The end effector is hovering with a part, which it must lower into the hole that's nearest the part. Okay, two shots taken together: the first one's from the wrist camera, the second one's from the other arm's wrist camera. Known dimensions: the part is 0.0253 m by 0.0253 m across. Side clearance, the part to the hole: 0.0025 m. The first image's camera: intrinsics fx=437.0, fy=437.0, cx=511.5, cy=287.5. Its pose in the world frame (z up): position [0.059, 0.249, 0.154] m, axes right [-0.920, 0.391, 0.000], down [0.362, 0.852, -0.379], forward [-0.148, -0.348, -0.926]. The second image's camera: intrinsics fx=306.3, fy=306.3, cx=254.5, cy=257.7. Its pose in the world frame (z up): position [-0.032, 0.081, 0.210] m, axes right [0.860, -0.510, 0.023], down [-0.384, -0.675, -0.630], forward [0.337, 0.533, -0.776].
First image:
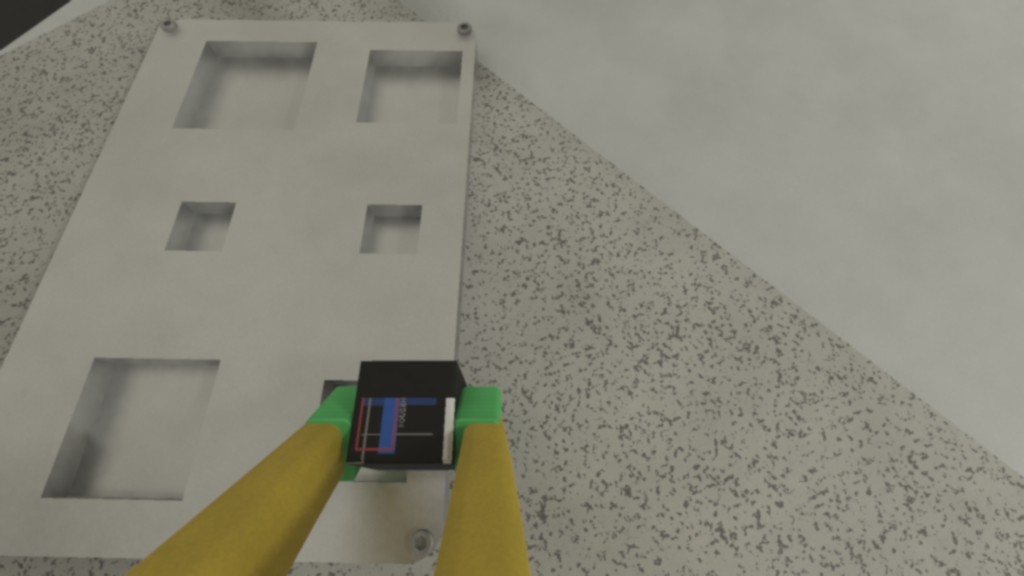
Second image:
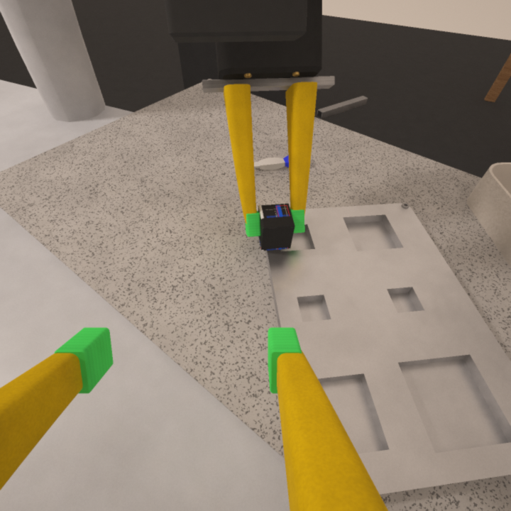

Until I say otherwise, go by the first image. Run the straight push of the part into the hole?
No. Tilt the part's tail end 3.1° down in the image, pivoting on its leading end. Shift the part 6.3 mm down in the image and 18.4 mm away from the camera. Then slide it straight in.
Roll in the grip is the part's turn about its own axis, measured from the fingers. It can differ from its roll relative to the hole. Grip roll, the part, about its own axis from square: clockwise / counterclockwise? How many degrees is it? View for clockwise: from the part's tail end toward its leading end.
Counterclockwise, 0.2°
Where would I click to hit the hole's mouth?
[363, 429]
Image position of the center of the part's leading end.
[425, 426]
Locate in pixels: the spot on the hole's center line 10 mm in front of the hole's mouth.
[352, 426]
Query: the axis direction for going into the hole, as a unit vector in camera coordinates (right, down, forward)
[0.00, 0.38, 0.93]
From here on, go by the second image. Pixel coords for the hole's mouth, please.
[294, 237]
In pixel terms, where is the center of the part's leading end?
[273, 239]
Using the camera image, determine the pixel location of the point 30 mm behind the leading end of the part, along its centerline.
[276, 215]
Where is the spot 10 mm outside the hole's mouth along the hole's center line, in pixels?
[296, 229]
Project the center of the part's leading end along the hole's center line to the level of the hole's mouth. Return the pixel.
[273, 239]
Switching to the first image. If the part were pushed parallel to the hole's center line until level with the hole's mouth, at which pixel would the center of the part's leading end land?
[425, 426]
